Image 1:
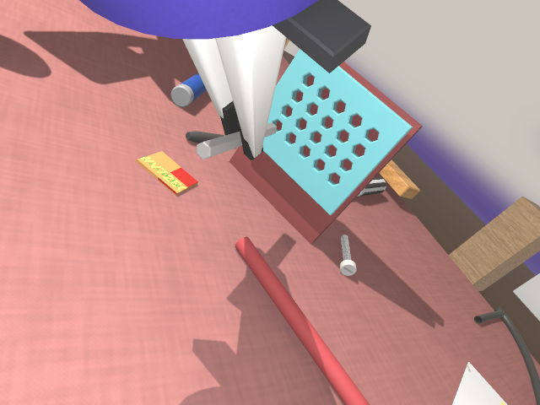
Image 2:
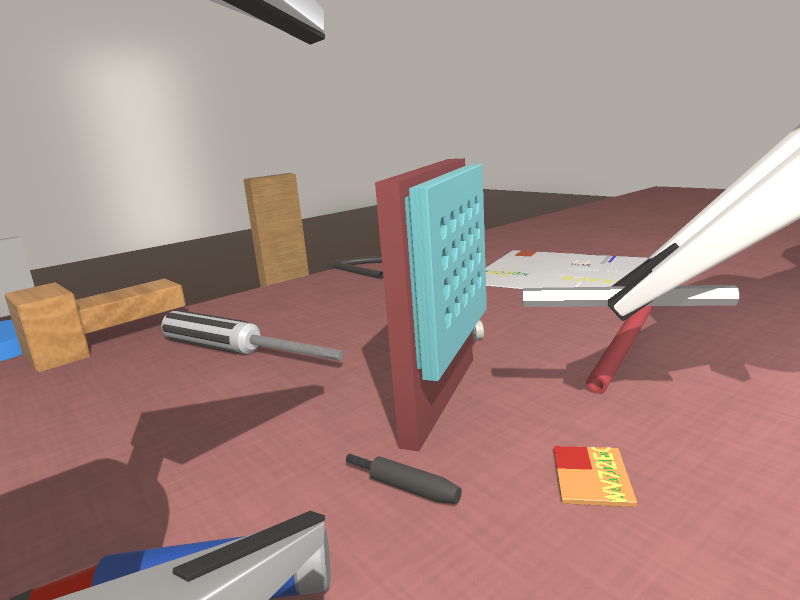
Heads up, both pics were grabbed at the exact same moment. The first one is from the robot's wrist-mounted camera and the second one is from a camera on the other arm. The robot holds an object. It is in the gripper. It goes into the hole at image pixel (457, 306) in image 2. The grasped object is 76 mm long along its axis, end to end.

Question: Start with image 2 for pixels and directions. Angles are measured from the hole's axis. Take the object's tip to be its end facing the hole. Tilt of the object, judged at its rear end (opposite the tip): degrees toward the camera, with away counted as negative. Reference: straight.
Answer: -8°
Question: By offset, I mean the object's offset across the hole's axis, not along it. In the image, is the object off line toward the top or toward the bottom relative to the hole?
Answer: Toward the top
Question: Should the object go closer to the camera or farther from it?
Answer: Farther
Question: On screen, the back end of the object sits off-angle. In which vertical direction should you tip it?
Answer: Down
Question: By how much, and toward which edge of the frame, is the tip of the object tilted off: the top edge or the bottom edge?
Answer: 3° toward the bottom edge
